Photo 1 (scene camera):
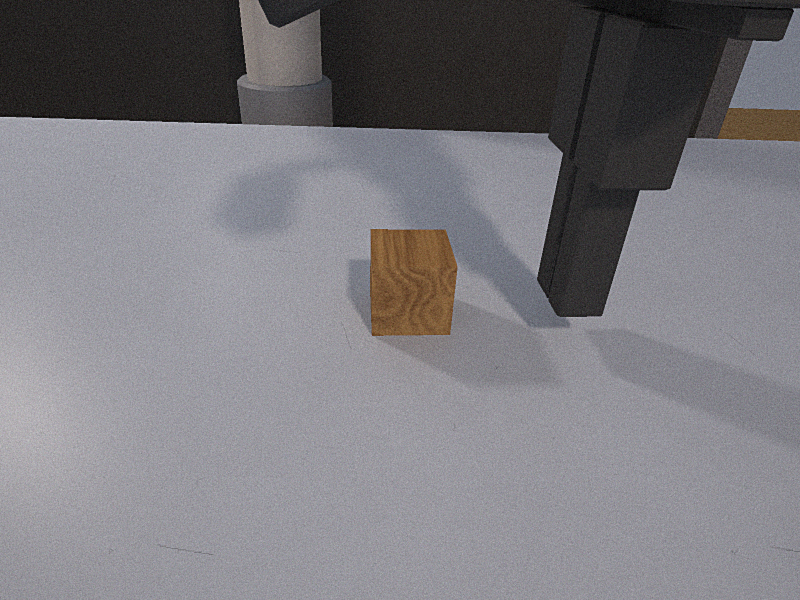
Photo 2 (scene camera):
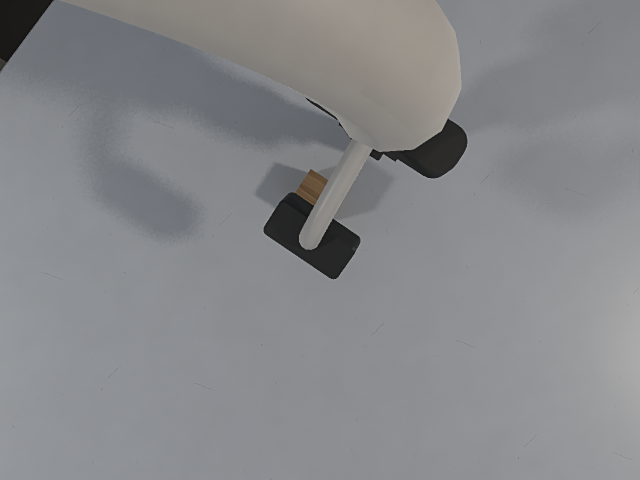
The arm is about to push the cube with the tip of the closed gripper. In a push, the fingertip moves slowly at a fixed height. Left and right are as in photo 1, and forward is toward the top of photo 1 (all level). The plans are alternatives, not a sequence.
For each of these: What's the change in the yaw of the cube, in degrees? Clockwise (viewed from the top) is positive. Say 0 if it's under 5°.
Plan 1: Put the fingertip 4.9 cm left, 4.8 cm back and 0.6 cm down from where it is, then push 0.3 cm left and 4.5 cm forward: -9
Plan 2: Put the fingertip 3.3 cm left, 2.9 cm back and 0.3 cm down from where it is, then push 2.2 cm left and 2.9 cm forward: -15
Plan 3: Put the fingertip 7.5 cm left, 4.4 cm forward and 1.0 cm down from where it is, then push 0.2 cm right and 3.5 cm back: -37
